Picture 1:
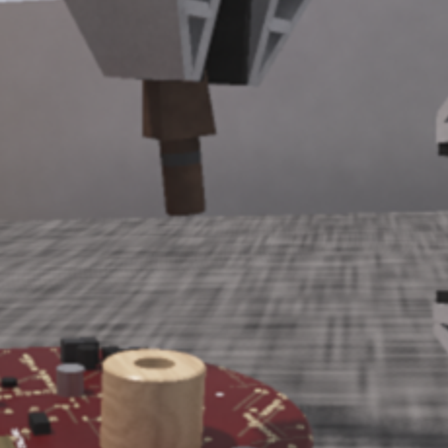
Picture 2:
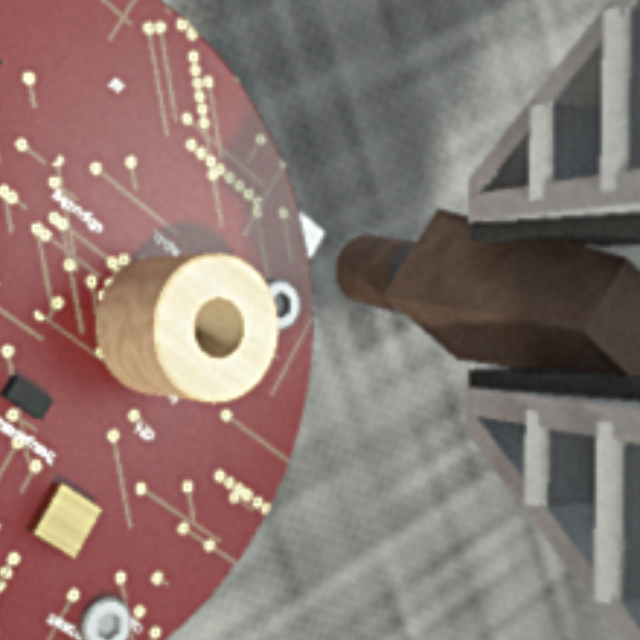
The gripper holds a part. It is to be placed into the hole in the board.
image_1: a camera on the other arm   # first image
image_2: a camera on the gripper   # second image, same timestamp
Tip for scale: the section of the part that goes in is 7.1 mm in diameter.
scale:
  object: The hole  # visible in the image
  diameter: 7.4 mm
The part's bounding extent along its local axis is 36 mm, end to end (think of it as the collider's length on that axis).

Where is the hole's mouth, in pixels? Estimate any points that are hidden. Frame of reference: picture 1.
[154, 363]
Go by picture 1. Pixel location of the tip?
[185, 212]
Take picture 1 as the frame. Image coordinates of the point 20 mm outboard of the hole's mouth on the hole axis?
[159, 249]
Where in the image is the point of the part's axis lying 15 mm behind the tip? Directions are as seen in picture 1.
[178, 126]
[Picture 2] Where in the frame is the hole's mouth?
[219, 328]
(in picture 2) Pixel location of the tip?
[362, 268]
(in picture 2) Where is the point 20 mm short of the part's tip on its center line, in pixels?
[496, 294]
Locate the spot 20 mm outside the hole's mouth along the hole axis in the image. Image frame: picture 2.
[324, 332]
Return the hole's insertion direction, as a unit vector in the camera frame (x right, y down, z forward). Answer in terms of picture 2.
[-0.52, -0.02, 0.85]
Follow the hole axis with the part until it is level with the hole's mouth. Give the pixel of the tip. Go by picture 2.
[221, 272]
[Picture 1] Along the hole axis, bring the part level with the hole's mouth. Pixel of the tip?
[178, 355]
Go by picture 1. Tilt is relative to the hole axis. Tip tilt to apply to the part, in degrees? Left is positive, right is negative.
+8°
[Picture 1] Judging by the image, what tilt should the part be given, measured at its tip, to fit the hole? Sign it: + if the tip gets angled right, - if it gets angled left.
-8°
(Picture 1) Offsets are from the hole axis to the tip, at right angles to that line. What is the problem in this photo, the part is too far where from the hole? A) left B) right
B
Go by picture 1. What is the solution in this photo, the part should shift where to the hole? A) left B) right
A
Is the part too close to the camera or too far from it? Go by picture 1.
Too far
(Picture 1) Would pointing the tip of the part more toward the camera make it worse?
No
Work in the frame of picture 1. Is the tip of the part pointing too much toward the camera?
No
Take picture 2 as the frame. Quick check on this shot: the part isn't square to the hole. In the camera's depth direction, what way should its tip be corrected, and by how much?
Toward the camera, 4°
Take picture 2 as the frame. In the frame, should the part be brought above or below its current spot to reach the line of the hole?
Below
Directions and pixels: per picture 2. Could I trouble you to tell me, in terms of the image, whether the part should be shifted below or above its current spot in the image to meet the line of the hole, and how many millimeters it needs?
Below, 6.6 mm
